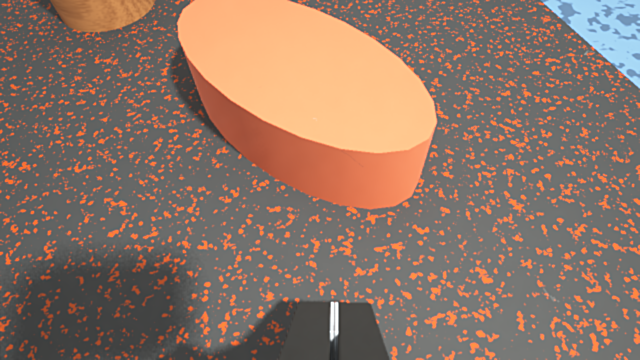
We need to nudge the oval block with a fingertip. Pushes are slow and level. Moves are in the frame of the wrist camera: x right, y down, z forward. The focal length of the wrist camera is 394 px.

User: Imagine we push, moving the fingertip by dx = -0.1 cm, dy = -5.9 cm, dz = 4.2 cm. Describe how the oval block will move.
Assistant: It slides, and turns counterclockwise by about 15° (seen from above).

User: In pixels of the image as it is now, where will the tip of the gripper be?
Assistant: (327, 132)

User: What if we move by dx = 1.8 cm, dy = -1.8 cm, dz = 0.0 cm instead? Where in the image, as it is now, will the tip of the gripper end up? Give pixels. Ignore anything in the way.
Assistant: (400, 265)
